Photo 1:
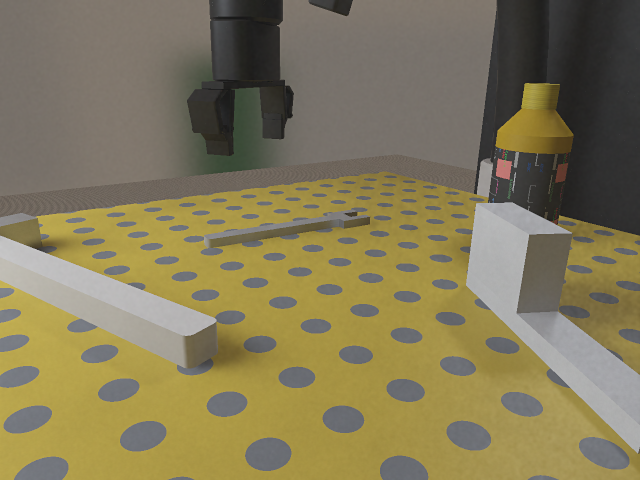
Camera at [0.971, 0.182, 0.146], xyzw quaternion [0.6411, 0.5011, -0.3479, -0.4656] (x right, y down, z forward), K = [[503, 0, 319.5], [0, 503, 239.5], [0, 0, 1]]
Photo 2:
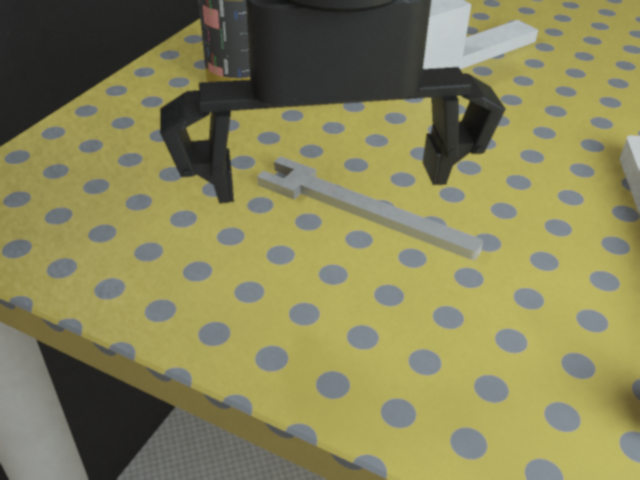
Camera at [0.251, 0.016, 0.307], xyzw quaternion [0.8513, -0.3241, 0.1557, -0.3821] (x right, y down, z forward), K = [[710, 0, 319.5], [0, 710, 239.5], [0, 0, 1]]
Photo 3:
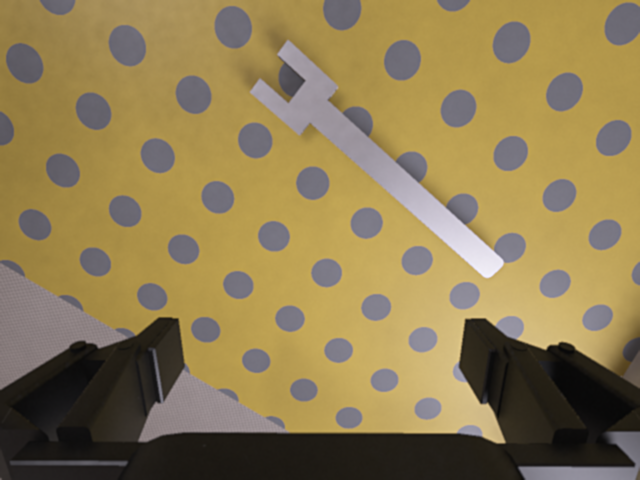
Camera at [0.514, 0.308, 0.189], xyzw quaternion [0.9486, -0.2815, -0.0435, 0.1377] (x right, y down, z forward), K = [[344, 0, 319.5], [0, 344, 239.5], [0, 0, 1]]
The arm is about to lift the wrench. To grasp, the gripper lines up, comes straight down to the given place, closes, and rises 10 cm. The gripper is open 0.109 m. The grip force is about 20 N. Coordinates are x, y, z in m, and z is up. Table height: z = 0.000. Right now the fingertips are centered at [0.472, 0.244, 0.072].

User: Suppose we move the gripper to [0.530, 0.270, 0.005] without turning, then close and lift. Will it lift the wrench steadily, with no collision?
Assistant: Yes.
